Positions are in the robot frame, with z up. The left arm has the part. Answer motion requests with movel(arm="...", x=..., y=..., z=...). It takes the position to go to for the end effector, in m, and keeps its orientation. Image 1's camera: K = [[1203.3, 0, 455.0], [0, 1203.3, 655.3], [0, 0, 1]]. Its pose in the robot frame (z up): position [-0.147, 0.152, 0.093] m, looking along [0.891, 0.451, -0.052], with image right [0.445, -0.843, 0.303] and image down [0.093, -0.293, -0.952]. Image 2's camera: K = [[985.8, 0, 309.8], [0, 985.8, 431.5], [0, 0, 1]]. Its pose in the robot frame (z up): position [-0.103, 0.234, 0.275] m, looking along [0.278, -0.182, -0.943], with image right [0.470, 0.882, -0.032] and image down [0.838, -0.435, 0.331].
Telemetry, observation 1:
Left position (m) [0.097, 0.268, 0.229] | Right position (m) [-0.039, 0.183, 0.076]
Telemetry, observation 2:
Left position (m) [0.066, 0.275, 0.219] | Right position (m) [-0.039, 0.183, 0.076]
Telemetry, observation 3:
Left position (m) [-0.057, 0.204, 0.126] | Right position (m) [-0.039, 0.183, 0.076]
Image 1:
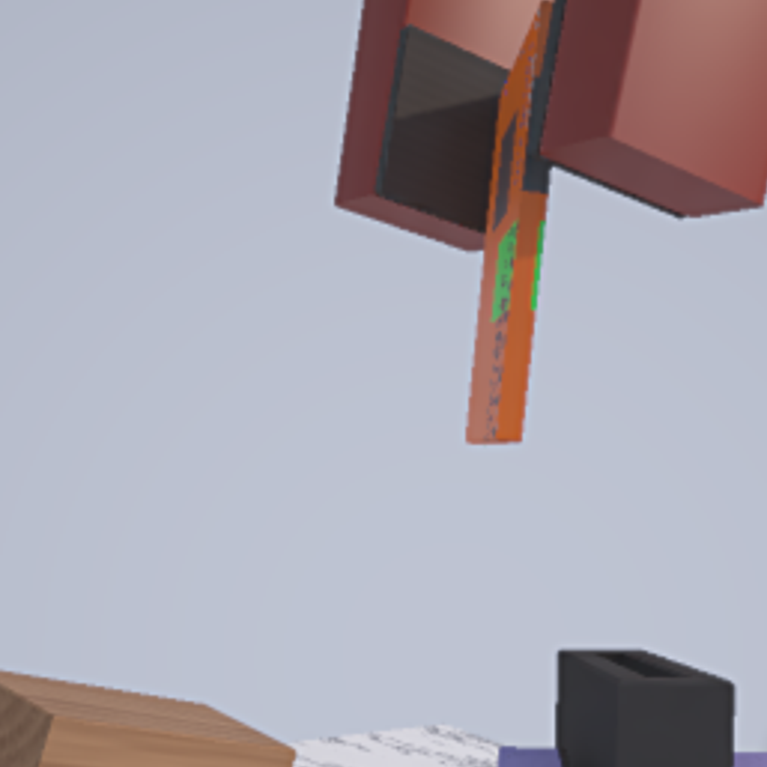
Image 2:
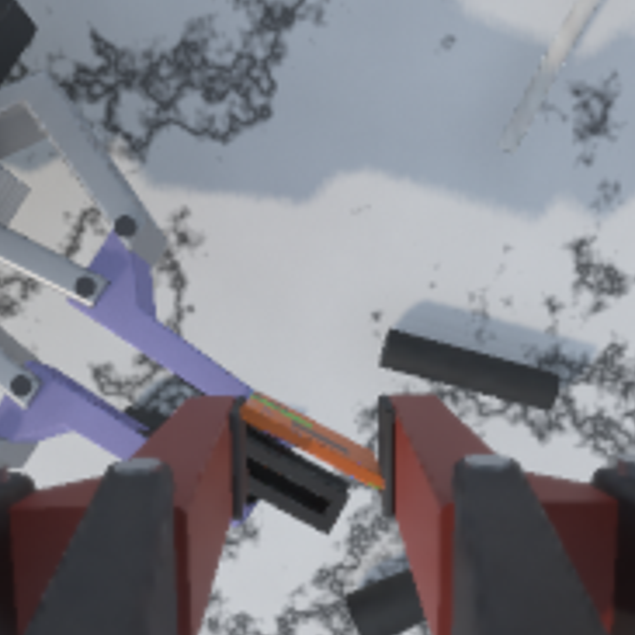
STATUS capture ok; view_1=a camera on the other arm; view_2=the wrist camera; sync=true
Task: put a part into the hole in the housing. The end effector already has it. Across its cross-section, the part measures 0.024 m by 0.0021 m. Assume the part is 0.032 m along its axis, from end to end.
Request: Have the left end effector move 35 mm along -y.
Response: movel(arm="left", x=-0.057, y=0.169, z=0.126)
